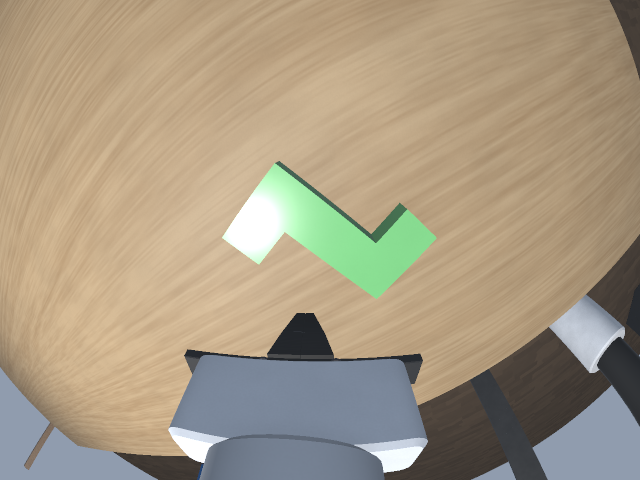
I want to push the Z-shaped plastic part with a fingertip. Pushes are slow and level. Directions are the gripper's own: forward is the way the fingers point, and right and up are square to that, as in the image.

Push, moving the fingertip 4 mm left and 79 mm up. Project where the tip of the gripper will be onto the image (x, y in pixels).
(295, 195)

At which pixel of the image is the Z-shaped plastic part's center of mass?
(330, 233)

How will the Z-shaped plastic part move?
It slides, and turns clockwise by about 25° (seen from above).
